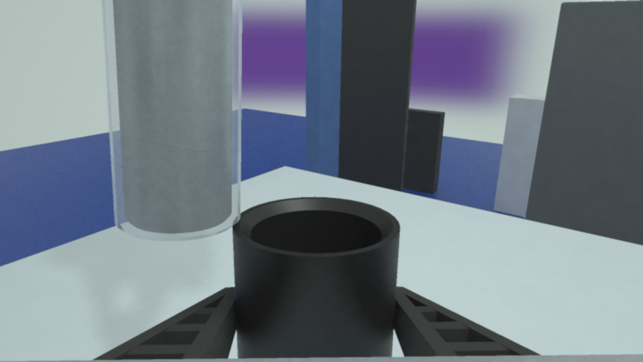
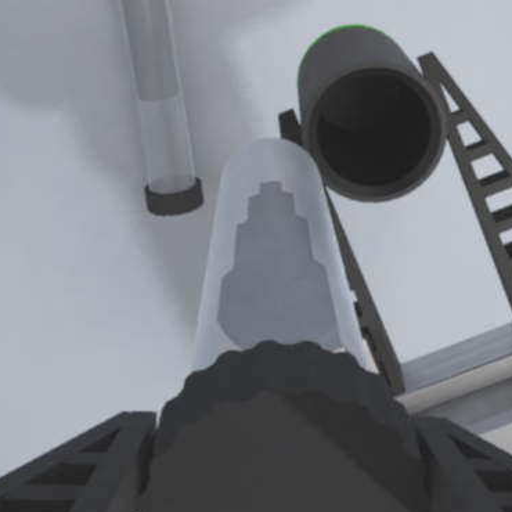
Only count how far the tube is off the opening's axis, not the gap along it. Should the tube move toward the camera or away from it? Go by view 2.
toward
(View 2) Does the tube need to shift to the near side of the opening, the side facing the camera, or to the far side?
near
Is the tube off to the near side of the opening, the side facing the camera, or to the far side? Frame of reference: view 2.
far
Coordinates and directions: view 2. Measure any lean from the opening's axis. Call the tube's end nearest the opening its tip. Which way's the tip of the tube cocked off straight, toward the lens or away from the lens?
Away
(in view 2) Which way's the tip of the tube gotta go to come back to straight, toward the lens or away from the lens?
Toward
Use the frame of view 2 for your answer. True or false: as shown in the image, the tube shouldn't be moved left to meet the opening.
True
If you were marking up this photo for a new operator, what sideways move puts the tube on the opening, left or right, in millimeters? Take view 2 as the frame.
Right, 24 mm
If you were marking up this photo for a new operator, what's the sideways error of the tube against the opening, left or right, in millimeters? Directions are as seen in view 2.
Left, 24 mm
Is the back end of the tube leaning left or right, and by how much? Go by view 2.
Right, 2°
